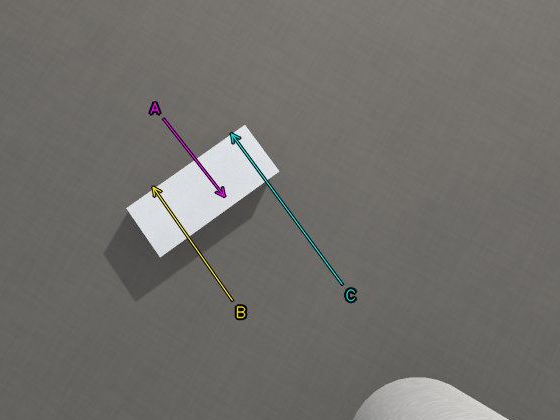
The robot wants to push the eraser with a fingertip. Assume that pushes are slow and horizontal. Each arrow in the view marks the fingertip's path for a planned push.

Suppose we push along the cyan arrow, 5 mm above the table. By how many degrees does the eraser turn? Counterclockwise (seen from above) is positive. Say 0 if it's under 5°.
39
